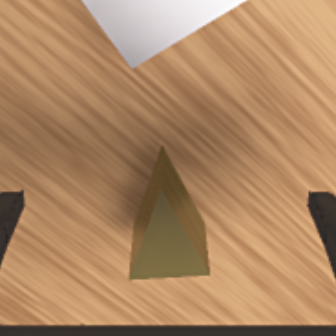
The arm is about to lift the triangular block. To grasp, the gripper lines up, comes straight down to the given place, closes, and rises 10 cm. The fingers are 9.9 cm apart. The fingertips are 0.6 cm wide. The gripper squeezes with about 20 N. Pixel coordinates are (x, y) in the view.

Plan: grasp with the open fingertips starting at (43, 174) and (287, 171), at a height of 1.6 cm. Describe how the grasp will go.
It's held firmly, and lifts cleanly.
